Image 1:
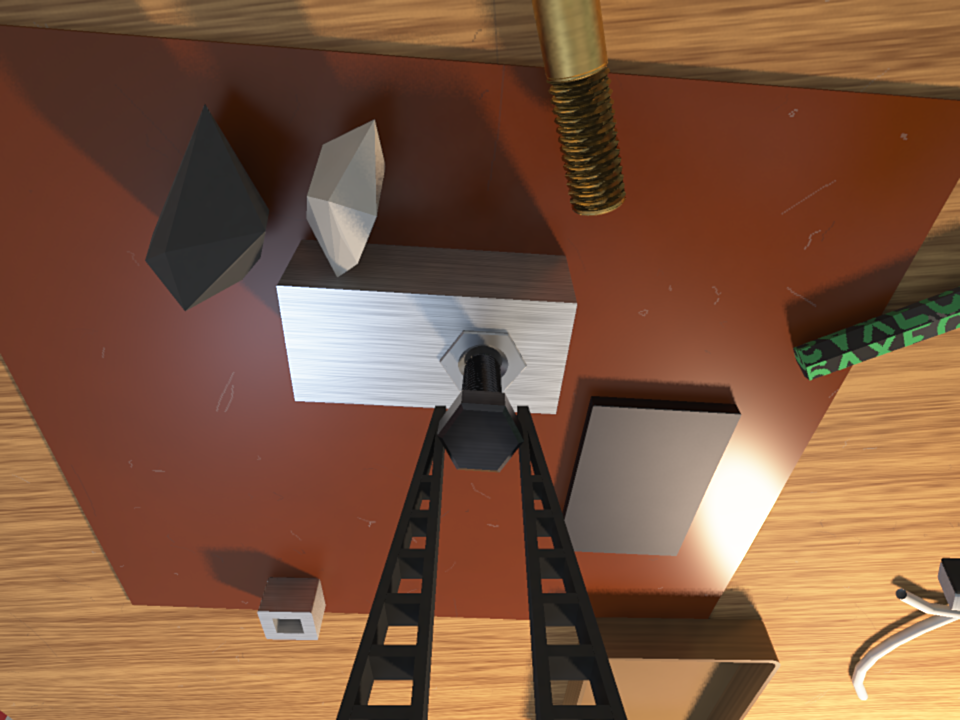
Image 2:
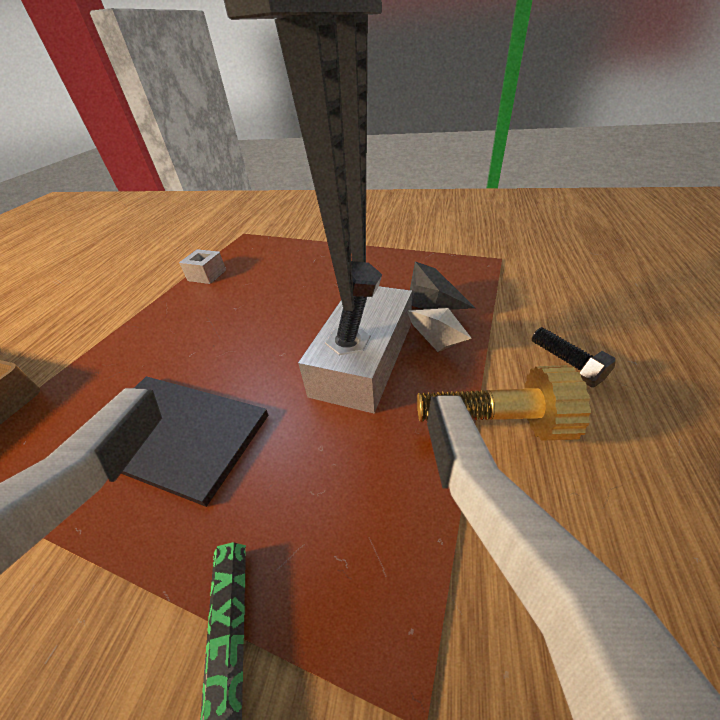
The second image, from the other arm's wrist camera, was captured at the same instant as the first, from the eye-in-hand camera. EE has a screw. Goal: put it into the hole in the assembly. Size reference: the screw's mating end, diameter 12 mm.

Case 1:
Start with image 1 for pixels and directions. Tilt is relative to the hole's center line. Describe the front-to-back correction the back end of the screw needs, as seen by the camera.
Leaning away from the camera
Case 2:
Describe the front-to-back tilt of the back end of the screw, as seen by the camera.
Leaning toward the camera
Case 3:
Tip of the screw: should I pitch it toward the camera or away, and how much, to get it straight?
Toward, 16°
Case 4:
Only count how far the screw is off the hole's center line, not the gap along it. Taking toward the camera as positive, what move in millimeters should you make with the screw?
0.8 mm
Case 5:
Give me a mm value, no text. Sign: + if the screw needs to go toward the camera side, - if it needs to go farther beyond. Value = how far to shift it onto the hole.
0.8
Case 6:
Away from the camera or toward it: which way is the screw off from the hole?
away
